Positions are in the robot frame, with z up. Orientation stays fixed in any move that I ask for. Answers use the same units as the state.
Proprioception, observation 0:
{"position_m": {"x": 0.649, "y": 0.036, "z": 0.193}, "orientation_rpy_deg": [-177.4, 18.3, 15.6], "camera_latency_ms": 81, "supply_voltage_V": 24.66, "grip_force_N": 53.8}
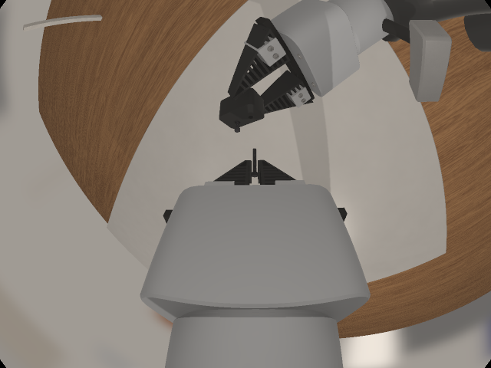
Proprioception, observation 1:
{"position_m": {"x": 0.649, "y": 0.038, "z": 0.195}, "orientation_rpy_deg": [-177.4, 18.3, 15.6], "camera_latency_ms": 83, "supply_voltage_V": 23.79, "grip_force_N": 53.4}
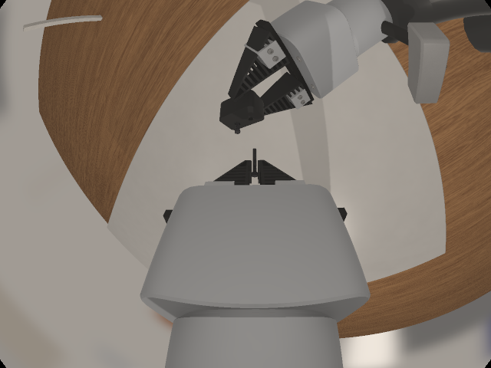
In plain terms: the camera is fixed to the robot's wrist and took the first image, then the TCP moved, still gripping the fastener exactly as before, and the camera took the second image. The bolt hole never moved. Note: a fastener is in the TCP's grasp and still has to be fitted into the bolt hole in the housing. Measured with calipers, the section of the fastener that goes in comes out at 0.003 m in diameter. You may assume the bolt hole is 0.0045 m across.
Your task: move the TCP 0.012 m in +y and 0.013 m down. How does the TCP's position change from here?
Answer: {"x": 0.000, "y": 0.012, "z": -0.013}

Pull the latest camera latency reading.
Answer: 83 ms
